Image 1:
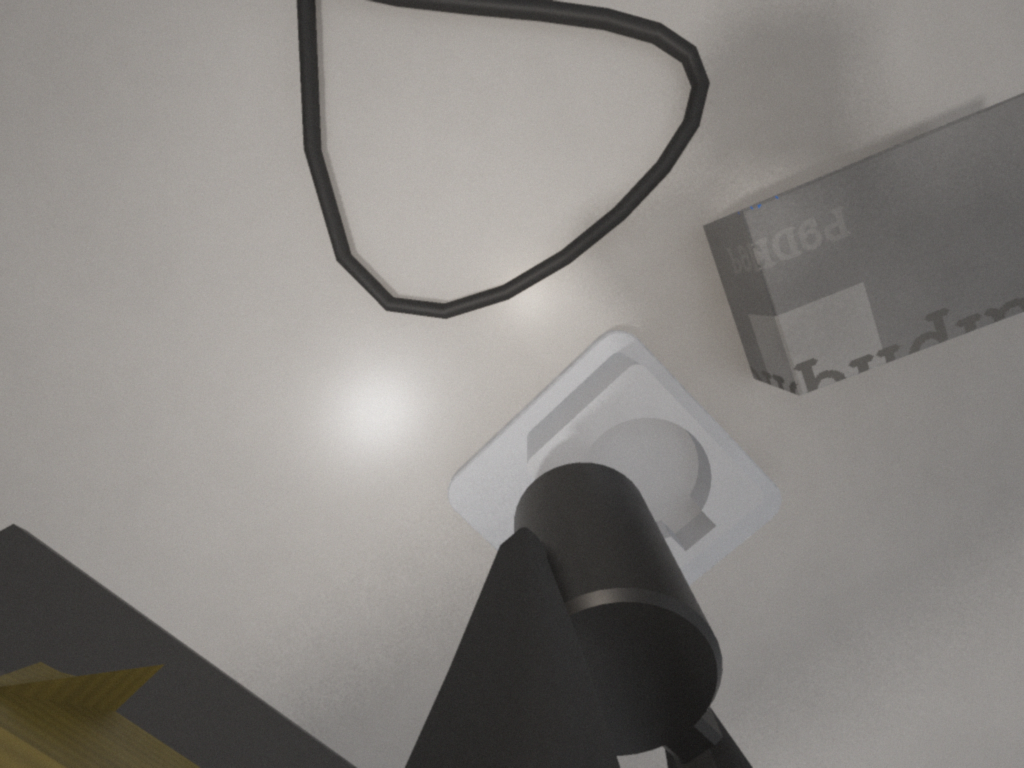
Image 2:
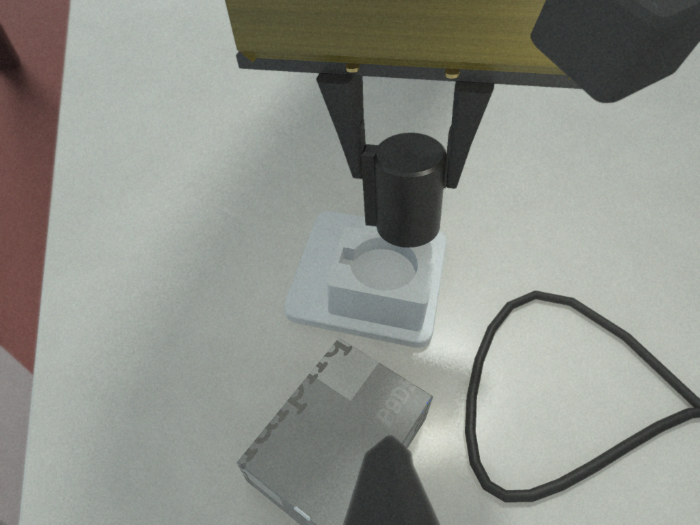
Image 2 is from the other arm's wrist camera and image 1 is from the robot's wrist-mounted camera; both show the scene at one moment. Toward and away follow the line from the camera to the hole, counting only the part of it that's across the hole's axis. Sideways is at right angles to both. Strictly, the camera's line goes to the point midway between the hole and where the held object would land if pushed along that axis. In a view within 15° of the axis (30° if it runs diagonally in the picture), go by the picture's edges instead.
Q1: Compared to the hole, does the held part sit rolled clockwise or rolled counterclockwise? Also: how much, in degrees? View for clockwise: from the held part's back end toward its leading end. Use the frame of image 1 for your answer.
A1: Clockwise, 1 deg
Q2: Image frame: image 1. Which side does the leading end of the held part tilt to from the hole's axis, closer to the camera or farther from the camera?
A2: Closer
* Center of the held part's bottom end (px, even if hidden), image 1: [580, 520]
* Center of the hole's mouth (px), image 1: [644, 481]
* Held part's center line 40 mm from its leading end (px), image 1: [617, 672]
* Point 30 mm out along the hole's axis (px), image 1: [684, 544]
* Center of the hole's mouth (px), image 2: [383, 262]
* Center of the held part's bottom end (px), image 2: [408, 226]
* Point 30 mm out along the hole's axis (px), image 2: [388, 218]
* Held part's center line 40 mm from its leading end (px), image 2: [409, 155]
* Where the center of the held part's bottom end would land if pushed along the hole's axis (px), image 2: [405, 241]
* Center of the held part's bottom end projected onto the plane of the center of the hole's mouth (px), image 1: [575, 500]
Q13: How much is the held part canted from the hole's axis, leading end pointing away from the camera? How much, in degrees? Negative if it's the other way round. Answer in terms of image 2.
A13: -3
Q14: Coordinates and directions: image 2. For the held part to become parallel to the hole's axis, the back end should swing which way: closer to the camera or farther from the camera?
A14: Closer
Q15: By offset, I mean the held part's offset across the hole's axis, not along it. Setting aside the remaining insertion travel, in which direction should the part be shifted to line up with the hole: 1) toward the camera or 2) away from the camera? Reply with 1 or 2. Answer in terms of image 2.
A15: 1
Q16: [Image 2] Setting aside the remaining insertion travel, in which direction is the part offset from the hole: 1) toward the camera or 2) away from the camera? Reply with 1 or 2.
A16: 2
